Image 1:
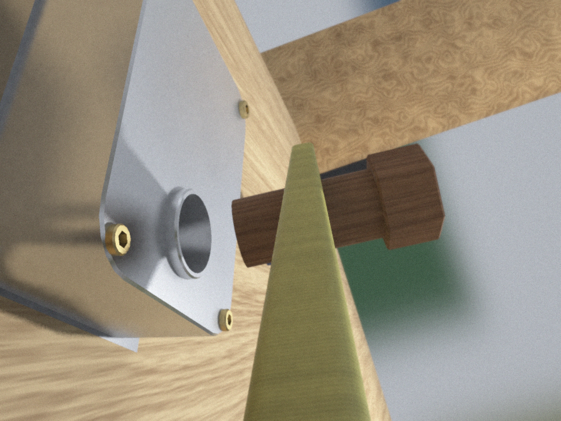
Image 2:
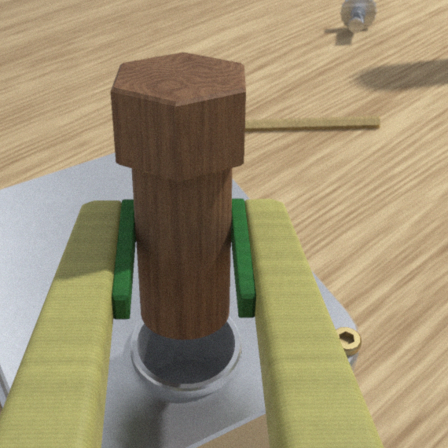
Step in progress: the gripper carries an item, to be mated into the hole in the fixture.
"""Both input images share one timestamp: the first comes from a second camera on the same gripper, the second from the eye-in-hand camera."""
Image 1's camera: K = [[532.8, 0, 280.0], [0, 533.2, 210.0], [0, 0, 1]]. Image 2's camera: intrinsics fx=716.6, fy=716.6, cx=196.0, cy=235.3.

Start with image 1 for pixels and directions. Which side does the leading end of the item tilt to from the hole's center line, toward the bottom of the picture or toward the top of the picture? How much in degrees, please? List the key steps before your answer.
Leading end at [240, 233]
30 mm back along its center line: [370, 204]
If it were straight, that would be at [373, 224]
The difference has a component of 20.3 px toward the top of the picture
At about 4.57 px/mm, that's 20.3 / 4.57 = 4.4 mm
Its rear end leans asin(4.4 / 30) = 8° that way, so its leading end points toward the bottom of the picture
=> down, 8°
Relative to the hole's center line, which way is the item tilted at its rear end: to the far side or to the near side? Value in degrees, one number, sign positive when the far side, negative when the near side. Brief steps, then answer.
If it were straight, the item would be seen about 71° from end-on
It's seen about 82° from end-on
Its rear end leans 82 - 71 = 11° to the far side, so its leading end points to the near side
=> 11
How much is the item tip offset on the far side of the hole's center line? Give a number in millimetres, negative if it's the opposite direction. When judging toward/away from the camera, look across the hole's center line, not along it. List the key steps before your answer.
Image 1: leading end at [240, 233], hole at [196, 233]
Image 2: leading end at [185, 310], hole at [186, 341]
Let g be the gap along the axis, d the offset away from image 1's camera, and s the offset downward in image 1
s ≈ 0.9 mm
In image 1 it looks 10.0 mm out along the axis: 0.92 g + 0.4 d = 10.0
In image 2 it looks -0.1 mm across the axis (right is positive): 0.62 d + 0.79 s = -0.1
Solving: g = 11.4 mm, d = -1.3 mm
=> -1.3
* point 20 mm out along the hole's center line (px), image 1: [278, 227]
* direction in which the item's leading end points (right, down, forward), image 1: [-0.97, 0.22, 0.07]
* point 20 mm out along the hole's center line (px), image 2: [185, 272]
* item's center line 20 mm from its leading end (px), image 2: [183, 213]
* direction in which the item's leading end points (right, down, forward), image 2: [0.01, 0.85, 0.53]
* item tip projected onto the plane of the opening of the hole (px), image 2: [185, 348]
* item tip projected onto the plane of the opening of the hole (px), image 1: [194, 237]
